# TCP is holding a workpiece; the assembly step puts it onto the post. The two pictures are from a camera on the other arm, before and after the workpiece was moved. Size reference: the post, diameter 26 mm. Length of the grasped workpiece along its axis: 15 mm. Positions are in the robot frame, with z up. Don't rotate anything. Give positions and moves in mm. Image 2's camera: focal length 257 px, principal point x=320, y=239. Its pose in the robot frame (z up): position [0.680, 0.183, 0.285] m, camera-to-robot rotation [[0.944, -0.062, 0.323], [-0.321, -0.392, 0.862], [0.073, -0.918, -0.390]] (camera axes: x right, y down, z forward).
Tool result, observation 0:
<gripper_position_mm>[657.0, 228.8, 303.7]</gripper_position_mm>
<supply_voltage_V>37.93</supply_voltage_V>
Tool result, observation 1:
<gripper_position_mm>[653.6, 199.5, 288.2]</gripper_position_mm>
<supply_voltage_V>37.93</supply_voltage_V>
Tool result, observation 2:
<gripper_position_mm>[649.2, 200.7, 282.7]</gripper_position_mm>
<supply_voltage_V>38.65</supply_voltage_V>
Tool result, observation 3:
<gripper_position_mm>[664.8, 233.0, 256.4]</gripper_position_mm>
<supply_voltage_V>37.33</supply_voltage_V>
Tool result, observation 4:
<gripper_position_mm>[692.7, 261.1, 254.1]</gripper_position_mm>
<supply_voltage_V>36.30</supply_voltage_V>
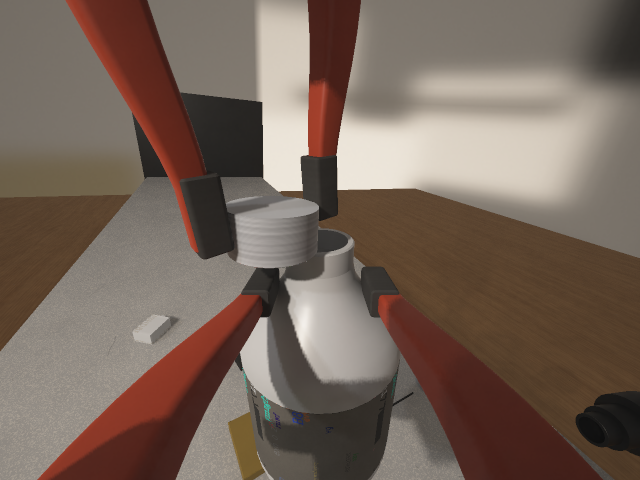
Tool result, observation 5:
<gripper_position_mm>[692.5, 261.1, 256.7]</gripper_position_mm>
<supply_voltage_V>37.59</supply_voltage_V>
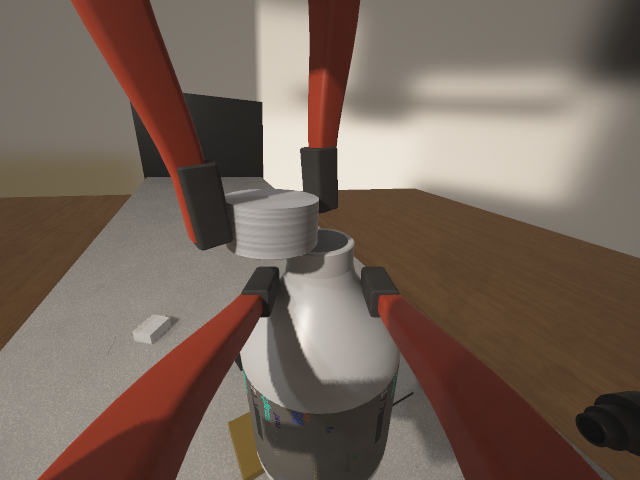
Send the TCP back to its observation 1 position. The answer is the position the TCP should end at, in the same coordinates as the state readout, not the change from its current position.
[653.6, 199.5, 288.2]
